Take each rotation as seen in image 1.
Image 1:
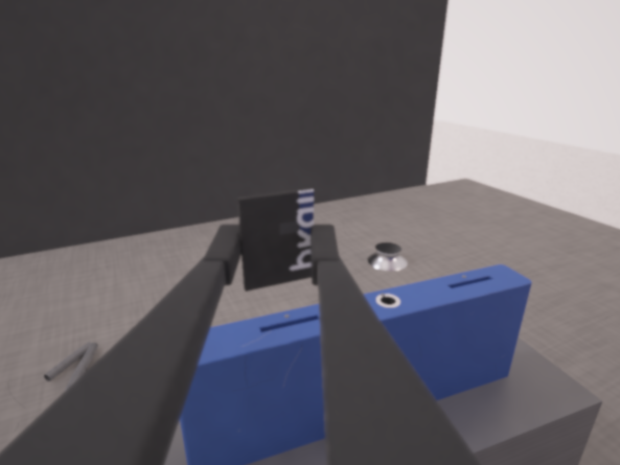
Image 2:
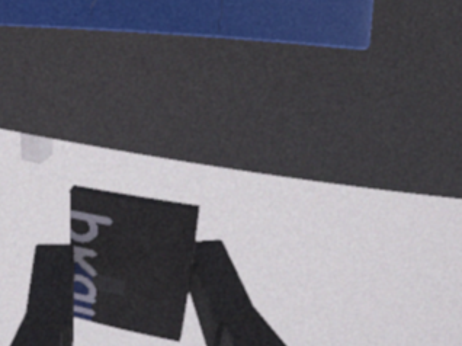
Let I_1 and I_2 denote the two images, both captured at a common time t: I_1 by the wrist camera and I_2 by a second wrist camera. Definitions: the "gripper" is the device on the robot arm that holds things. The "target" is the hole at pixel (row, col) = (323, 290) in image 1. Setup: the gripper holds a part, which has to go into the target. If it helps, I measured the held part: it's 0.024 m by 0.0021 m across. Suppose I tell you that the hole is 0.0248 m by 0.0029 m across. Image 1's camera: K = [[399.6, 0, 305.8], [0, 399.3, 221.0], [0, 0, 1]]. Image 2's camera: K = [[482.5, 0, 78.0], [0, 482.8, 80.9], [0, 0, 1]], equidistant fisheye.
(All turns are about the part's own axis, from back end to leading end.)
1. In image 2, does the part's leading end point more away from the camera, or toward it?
toward
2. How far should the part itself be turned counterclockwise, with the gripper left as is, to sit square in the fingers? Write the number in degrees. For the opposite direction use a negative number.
-22
